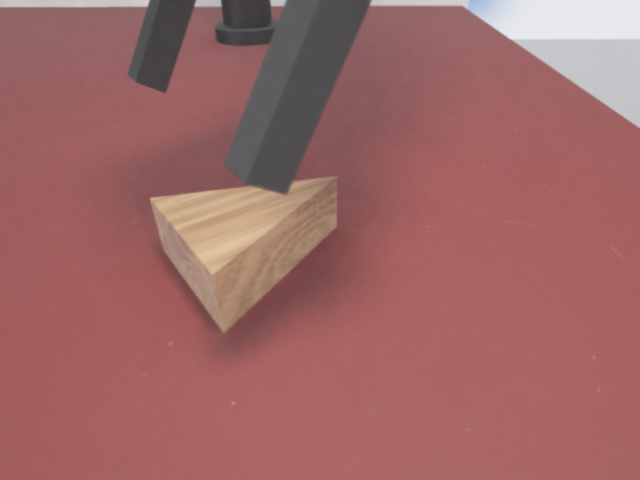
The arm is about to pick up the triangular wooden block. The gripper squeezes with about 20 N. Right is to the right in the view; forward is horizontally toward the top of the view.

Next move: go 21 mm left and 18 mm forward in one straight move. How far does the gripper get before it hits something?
All the way
